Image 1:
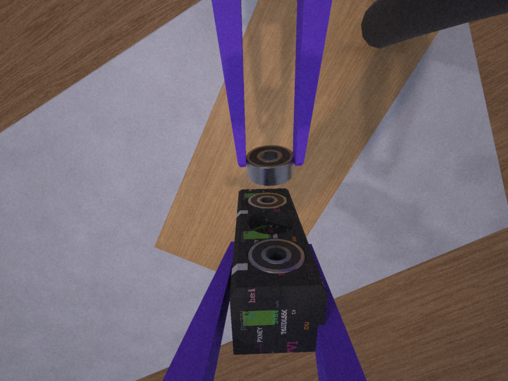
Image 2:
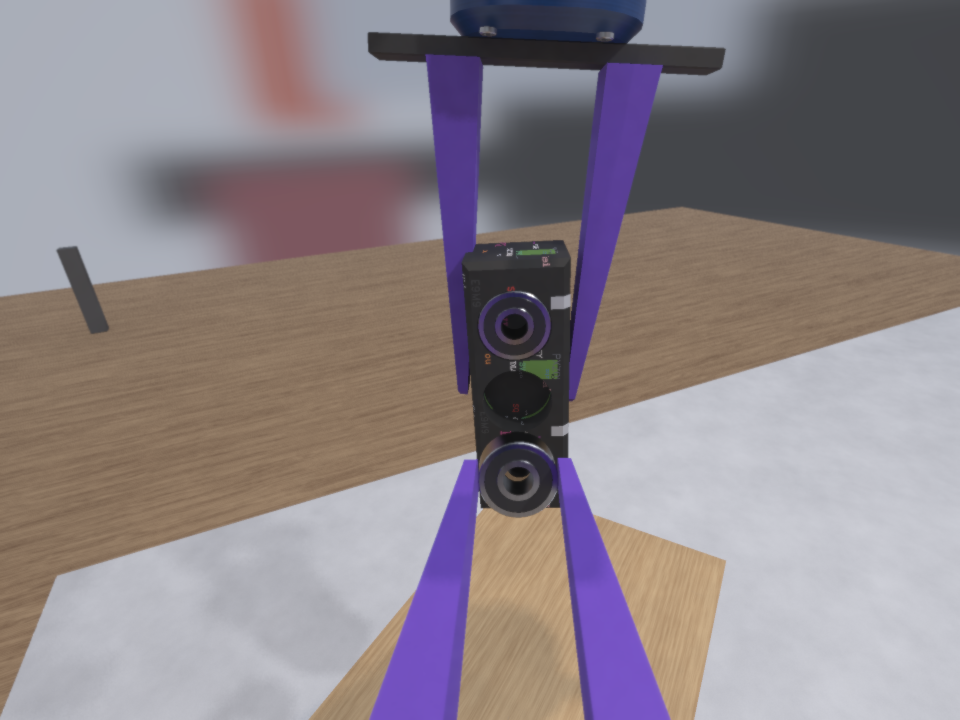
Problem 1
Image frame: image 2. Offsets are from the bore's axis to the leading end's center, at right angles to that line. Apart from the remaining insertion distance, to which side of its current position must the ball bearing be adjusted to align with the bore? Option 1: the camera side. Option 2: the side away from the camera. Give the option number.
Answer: 1
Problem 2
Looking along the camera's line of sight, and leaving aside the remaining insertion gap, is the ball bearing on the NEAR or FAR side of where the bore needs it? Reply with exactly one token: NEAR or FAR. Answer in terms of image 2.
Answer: FAR
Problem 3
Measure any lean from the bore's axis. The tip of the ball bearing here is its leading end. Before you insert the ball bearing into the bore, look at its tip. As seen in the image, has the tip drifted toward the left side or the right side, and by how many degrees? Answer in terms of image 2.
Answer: The left side, 3 degrees
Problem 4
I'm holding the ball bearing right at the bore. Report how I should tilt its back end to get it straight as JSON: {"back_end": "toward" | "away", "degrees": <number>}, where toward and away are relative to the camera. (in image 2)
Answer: {"back_end": "away", "degrees": 14}
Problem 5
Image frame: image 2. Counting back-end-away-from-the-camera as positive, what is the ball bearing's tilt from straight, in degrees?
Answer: -14 degrees
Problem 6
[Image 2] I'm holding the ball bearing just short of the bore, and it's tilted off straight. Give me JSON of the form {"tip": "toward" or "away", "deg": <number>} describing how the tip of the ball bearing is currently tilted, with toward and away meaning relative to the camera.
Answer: {"tip": "away", "deg": 14}
